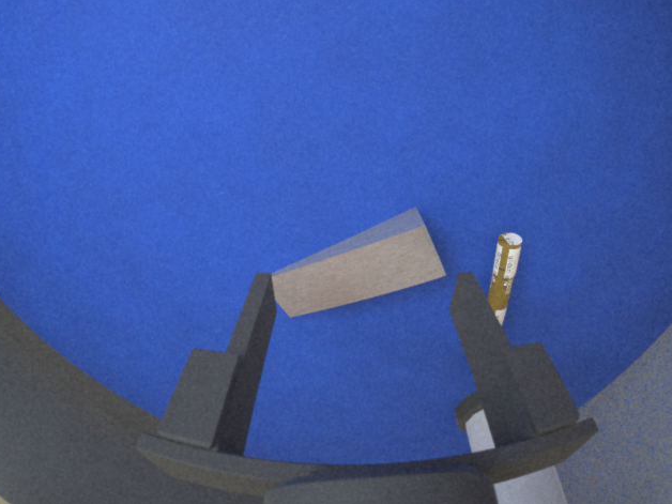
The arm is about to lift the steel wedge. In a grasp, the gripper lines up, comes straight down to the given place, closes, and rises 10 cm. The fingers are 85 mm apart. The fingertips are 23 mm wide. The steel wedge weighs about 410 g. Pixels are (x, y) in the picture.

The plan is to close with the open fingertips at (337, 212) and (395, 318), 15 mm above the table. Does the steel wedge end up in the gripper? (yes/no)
yes
